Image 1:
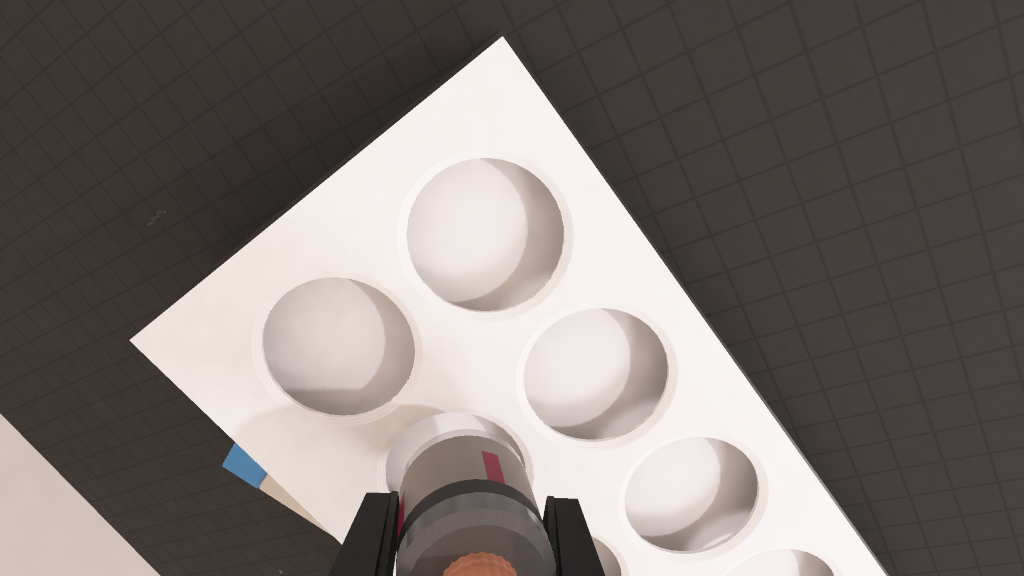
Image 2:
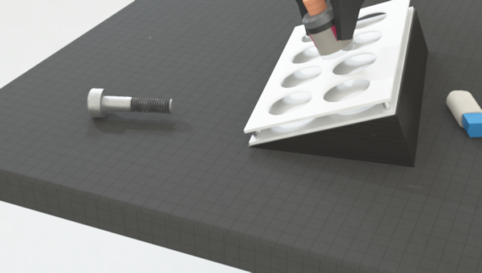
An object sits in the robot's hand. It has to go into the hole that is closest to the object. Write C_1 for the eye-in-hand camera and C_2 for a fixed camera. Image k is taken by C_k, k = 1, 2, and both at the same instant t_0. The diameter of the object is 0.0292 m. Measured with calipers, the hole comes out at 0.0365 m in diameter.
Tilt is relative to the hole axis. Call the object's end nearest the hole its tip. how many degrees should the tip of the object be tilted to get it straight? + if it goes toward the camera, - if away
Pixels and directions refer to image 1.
+5°
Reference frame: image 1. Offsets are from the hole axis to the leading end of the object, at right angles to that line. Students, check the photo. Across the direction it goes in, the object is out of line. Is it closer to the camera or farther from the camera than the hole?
Closer
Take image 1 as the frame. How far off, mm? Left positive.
-2.0 mm
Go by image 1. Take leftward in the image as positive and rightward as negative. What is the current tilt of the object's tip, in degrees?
5°
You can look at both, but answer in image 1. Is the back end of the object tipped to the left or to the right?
right
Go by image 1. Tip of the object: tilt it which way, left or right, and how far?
5° to the right
